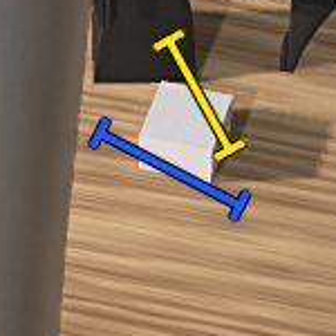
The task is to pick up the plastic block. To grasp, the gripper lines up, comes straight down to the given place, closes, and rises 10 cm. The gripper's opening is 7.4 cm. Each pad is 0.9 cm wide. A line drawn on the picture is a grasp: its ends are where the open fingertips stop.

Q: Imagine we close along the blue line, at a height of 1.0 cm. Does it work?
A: No
